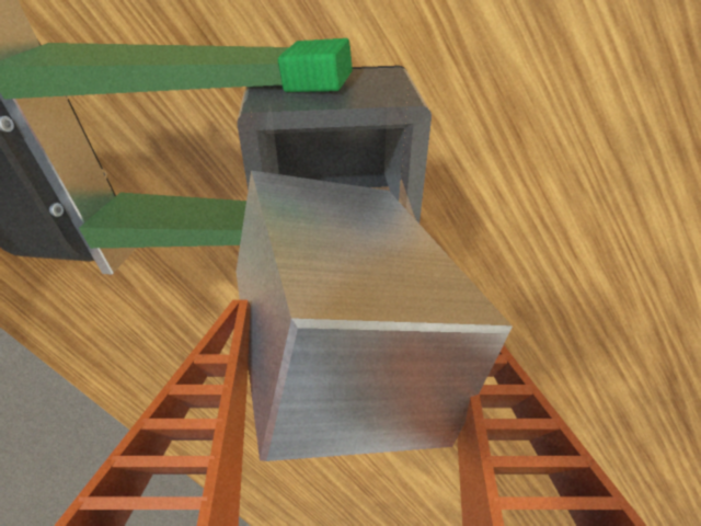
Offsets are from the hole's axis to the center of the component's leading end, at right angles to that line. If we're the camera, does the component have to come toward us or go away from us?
toward us
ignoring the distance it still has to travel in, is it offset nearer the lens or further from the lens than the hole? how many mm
further from the lens, 6.1 mm
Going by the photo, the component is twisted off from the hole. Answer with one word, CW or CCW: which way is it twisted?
CW
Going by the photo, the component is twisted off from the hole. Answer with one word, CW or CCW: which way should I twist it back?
CCW
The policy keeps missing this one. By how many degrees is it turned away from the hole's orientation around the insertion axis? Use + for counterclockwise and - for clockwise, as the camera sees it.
-16°
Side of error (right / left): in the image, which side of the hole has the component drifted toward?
Left
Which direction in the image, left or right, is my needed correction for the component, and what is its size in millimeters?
Right, 8.5 mm
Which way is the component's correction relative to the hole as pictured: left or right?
Right
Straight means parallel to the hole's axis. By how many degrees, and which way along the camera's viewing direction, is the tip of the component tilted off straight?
8° away from the camera
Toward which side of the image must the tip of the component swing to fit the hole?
Right
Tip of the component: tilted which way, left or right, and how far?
11° to the left
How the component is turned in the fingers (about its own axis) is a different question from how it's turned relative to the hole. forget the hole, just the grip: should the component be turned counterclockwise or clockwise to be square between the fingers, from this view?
counterclockwise
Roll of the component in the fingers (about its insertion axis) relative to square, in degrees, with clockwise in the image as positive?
14°
